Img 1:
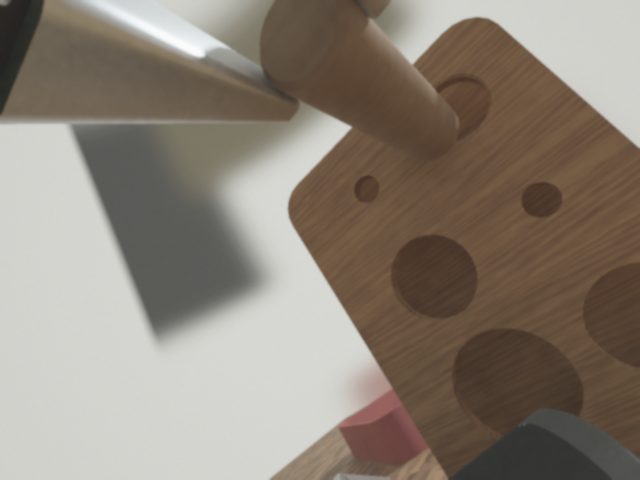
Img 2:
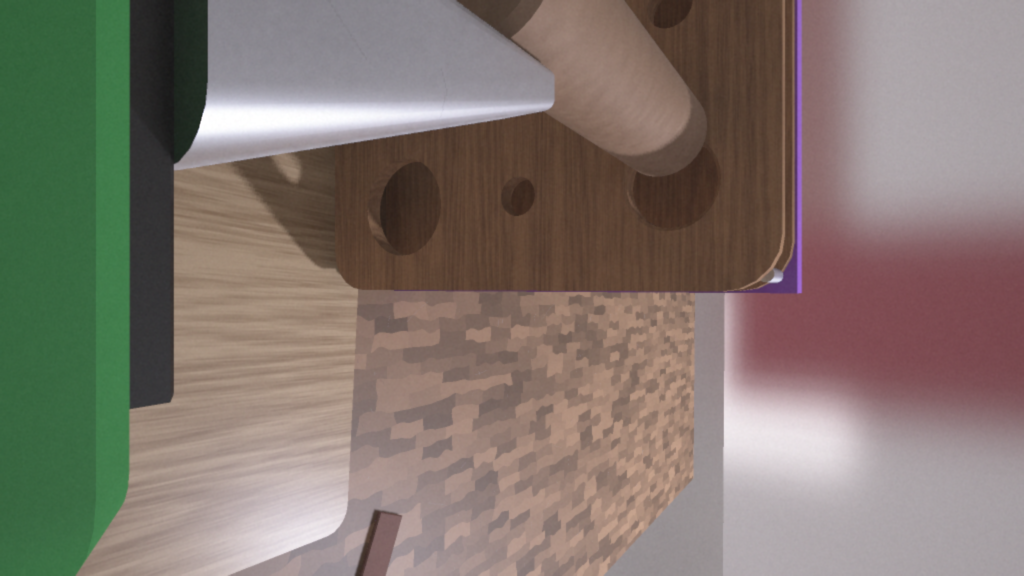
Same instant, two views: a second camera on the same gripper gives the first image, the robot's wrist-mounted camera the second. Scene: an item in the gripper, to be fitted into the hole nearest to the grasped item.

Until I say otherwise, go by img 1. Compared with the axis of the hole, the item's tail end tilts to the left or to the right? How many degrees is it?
Left, 2 deg
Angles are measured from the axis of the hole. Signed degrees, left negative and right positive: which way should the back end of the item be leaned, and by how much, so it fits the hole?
+2°
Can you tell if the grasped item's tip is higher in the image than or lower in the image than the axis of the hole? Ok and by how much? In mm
Lower, 11 mm
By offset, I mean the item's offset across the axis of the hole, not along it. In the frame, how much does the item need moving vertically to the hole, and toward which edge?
11 mm, toward the top edge
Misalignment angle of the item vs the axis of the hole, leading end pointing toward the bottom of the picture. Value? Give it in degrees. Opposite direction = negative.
-1
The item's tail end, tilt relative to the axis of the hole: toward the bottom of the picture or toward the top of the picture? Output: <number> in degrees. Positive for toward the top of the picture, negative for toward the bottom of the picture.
-1
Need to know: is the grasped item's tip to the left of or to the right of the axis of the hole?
Left
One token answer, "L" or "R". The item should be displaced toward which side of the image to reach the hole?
R
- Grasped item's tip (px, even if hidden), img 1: [429, 132]
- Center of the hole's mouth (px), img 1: [454, 108]
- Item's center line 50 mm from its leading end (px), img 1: [388, 101]
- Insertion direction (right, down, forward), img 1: [0.54, 0.02, 0.84]
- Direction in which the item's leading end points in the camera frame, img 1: [0.56, 0.00, 0.83]
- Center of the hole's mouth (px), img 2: [669, 181]
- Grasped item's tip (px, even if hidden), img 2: [663, 134]
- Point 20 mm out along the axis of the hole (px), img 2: [650, 171]
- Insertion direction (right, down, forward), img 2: [0.51, 0.00, 0.86]
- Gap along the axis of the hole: 2 mm
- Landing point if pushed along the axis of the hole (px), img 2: [665, 135]
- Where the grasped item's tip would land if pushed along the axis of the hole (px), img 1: [430, 133]
